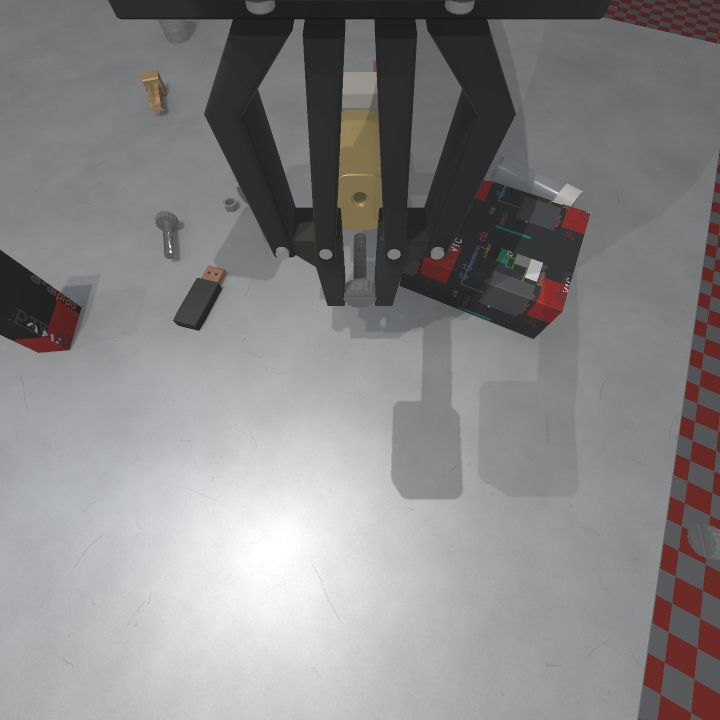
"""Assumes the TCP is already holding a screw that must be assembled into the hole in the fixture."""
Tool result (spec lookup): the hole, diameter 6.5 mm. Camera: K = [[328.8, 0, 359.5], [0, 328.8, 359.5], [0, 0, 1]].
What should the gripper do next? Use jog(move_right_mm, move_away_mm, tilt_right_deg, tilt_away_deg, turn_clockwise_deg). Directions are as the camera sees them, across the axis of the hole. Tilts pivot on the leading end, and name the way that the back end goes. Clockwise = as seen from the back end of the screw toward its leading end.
jog(0.0, -0.2, 0, 0, 0)
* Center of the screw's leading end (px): x=359, y=236
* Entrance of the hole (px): x=359, y=199
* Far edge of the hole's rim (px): x=359, y=204
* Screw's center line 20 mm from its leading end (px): x=359, y=270
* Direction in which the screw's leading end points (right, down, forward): [0.00, -0.92, 0.40]
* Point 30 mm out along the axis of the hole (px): x=359, y=245
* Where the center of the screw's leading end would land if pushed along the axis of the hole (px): x=359, y=199
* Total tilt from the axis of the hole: 0°
